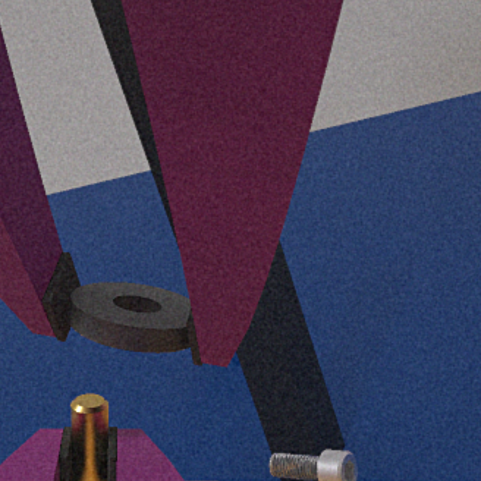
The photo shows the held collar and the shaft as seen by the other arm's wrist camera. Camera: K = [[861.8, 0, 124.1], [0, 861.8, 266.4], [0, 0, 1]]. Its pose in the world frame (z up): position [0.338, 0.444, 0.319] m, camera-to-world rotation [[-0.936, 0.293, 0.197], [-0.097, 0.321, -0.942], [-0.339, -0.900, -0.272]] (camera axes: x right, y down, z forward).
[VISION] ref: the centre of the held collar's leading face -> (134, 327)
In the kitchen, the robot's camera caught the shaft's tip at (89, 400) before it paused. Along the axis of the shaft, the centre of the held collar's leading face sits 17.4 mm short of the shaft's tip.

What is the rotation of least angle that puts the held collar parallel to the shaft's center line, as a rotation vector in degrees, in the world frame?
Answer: [-3, 7, -1]
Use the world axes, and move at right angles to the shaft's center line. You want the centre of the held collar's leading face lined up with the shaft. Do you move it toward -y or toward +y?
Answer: +y
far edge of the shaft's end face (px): (89, 393)
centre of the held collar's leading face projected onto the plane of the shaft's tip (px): (133, 397)
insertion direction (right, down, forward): [0.00, 0.95, 0.32]
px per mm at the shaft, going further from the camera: 2.1
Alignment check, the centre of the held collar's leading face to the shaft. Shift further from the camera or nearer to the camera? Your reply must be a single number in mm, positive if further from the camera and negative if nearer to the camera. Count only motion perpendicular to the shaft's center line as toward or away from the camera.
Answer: -1.4
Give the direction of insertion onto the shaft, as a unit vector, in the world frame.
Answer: [0.34, 0.00, -0.94]
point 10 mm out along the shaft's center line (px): (89, 360)
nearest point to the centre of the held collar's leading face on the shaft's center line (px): (88, 329)
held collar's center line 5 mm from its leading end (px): (137, 305)
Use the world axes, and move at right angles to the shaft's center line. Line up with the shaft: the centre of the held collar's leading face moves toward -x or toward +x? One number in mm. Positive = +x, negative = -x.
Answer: 9.2
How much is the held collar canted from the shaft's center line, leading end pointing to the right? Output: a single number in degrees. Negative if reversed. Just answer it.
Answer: -8
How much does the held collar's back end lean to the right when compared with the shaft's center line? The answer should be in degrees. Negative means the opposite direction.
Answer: 8
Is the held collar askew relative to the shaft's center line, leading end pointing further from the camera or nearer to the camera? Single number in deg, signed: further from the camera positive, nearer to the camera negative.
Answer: -2
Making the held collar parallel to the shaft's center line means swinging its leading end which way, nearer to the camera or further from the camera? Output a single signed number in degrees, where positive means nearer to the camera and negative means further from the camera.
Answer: -2
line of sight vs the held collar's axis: 70°
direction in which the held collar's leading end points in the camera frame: [-0.13, 0.95, 0.28]
